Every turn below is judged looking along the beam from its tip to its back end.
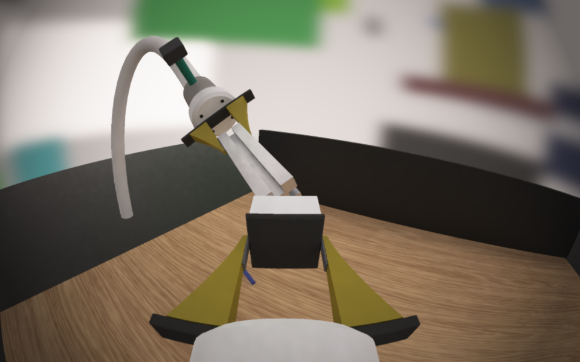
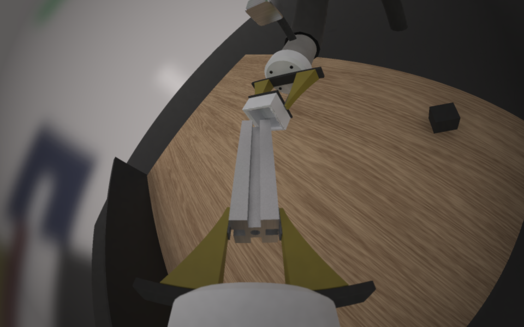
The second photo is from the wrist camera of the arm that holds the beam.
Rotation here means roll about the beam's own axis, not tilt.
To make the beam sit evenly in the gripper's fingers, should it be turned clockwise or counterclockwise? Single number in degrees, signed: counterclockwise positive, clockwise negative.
4

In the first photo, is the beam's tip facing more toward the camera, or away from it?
toward

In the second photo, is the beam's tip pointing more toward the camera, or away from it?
away
